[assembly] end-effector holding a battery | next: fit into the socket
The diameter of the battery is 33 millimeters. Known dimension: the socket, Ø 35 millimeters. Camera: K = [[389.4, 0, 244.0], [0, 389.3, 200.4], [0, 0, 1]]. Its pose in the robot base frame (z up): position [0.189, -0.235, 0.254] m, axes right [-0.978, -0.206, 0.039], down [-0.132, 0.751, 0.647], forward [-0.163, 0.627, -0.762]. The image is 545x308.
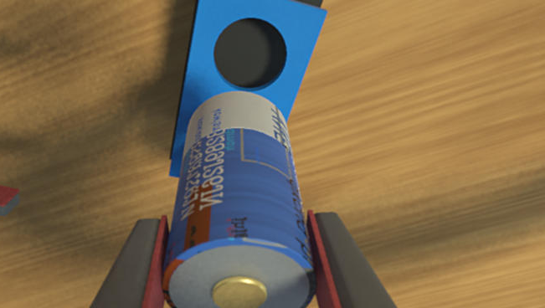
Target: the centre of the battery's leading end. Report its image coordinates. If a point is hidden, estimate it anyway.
x=237, y=137

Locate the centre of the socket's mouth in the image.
x=250, y=56

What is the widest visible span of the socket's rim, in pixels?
75

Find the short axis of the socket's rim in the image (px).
73

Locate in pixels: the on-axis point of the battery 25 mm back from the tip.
x=238, y=185

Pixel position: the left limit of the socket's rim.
x=213, y=60

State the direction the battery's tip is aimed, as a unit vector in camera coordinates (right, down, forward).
[-0.02, -0.66, 0.75]

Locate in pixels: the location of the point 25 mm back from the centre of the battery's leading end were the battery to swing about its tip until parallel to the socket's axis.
x=239, y=183

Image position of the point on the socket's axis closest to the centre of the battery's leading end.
x=261, y=137

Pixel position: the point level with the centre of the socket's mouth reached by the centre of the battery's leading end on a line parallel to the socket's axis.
x=233, y=56

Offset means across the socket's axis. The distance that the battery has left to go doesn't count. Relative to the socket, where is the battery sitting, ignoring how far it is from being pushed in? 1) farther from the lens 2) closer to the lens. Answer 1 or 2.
2

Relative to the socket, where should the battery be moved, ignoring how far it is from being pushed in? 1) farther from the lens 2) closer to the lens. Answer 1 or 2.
1

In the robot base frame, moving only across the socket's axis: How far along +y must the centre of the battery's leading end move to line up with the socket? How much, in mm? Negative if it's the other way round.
-1

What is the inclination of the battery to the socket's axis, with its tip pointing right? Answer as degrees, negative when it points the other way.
1

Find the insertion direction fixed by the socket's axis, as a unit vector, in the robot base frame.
[0.00, 0.00, -1.00]

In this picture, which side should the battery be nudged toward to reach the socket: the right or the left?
It should be nudged toward the right.

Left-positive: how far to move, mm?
-8 mm

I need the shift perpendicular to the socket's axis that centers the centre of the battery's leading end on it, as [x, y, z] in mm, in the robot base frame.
[-7.8, -1.4, 0.0]
